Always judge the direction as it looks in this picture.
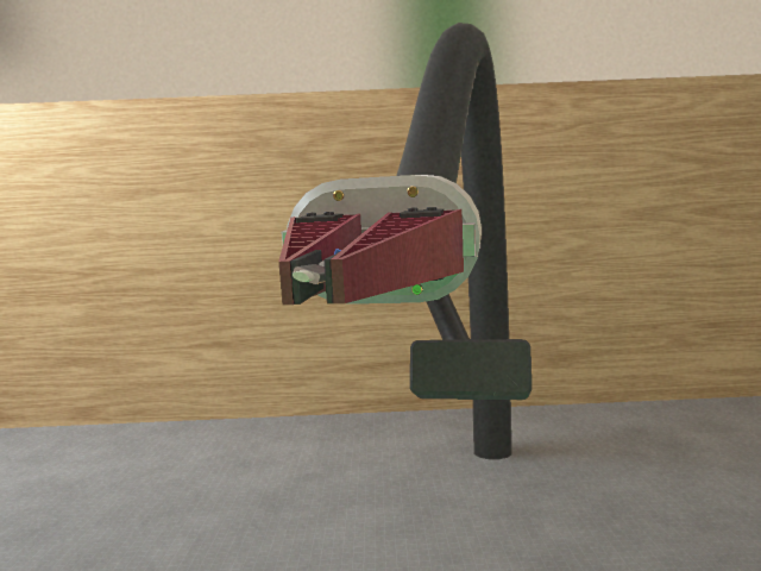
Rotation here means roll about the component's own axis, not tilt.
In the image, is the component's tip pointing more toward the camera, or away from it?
Toward
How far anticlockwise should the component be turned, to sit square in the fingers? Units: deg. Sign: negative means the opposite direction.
+19
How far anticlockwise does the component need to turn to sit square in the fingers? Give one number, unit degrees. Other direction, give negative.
+19
